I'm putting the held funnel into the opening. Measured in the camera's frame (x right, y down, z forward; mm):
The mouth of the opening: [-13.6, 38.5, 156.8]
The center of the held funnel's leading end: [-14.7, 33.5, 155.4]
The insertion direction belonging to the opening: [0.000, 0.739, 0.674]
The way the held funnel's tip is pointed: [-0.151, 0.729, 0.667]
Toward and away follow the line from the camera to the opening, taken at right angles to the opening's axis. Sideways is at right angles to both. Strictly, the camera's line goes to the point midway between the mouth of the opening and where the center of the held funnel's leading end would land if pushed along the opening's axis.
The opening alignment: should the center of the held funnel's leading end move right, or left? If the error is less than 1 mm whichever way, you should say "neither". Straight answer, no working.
neither
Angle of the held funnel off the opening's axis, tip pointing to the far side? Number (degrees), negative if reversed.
1
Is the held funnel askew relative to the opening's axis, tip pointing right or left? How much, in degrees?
9° left
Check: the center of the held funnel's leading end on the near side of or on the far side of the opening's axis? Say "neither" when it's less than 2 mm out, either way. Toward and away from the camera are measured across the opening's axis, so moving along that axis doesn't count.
far side
